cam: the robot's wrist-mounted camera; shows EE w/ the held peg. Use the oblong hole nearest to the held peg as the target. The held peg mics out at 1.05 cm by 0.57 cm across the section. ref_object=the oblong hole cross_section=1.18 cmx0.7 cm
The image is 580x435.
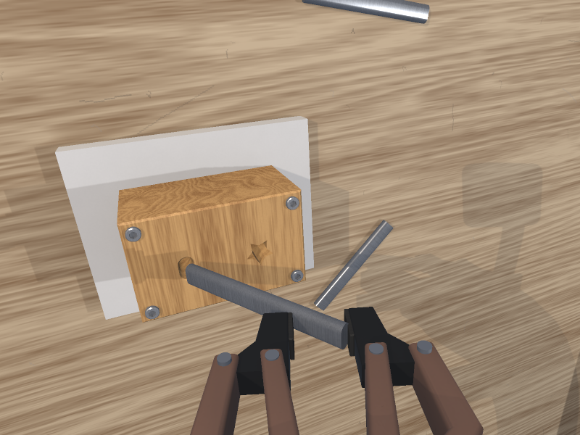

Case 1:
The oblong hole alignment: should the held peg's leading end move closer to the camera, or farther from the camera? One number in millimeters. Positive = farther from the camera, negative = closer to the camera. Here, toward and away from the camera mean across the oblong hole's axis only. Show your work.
Tip at (191, 273), oblong hole at (187, 268)
Gap along the axis ≈ 5.9 mm
Pushed straight in, it lands at (189, 267)
Its miss has a component of 0.4 px closer to the camera
Scale that way ≈ 1.85 px/mm
Offset = 0.4 / 1.85 = 0.2 mm
So: +0.2

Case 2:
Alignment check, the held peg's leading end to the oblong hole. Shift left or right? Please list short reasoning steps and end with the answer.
Tip at (191, 273), oblong hole at (187, 268)
Gap along the axis ≈ 5.9 mm
Pushed straight in, it lands at (189, 267)
Its miss has a component of 2.4 px right
Scale that way ≈ 2.19 px/mm
Offset = 2.4 / 2.19 = 1.1 mm
So: Left

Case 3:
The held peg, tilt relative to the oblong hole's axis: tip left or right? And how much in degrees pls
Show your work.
Tip at (191, 273)
50 mm back along its center line: (276, 308)
If it were straight, that would be at (210, 342)
The difference has a component of 75.4 px right
At about 2.72 px/mm, that's 75.4 / 2.72 = 27.7 mm
Its back end leans asin(27.7 / 50) = 34° that way, so its tip points left
So: Left, 34°

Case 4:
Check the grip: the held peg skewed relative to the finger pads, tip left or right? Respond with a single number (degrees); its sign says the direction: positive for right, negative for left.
-53

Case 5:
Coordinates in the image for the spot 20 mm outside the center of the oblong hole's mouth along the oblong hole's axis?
(193, 290)

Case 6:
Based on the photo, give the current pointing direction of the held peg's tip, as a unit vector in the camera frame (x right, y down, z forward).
[-0.81, -0.20, 0.56]

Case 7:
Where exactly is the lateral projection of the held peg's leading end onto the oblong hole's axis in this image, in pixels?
(188, 274)
